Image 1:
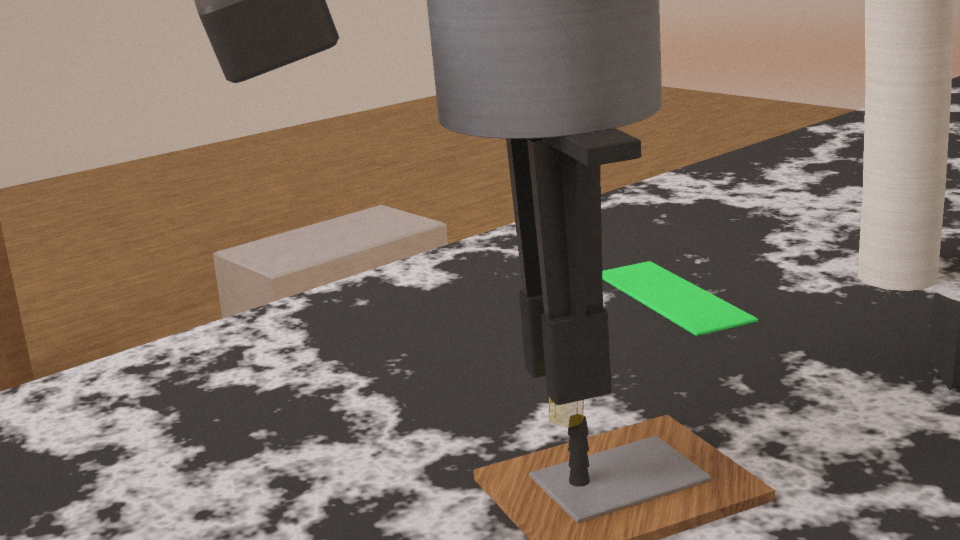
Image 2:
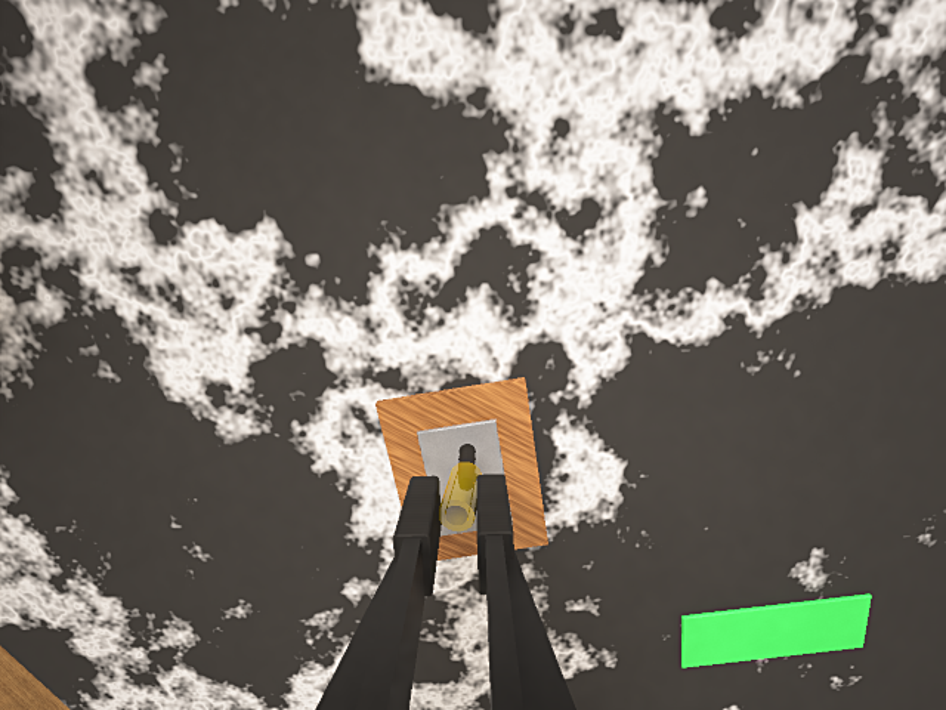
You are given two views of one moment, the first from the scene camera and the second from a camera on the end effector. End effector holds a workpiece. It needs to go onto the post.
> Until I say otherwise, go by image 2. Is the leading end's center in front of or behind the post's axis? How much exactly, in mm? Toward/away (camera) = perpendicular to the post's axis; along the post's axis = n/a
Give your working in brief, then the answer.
Image 2: leading end at (466,475), post at (466,484)
Image 1: leading end at (565,417), post at (577,418)
Let g be the gap along the axis, d the offset away from image 2's camera, and s the offset to the right in image 2
s ≈ 0.0 mm
In image 2 it looks -3.5 mm out along the axis: 0.55 g + 0.83 d = -3.5
In image 1 it looks 0.2 mm out along the axis: 0.89 g + 0.14 d + 0.44 s = 0.2
Solving: g = 1.0 mm, d = -4.9 mm
So: in front, 4.9 mm
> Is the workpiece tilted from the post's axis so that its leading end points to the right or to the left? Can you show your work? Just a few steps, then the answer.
Leading end at (466,475)
20 mm back along its center line: (458,506)
If it were straight, that would be at (465,505)
The difference has a component of 6.8 px to the left
At about 2.7 px/mm, that's 6.8 / 2.7 = 2.5 mm
Its rear end leans asin(2.5 / 20) = 7° that way, so its leading end points to the right
So: right
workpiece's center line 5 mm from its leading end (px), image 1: (566,406)
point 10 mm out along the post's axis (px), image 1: (577,394)
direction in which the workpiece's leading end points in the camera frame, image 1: [0.01, 0.89, 0.45]
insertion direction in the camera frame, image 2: [-0.01, -0.27, 0.96]
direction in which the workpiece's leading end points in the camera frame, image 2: [0.11, -0.27, 0.96]
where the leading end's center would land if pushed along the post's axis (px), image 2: (466,474)
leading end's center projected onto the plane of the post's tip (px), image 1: (565,419)
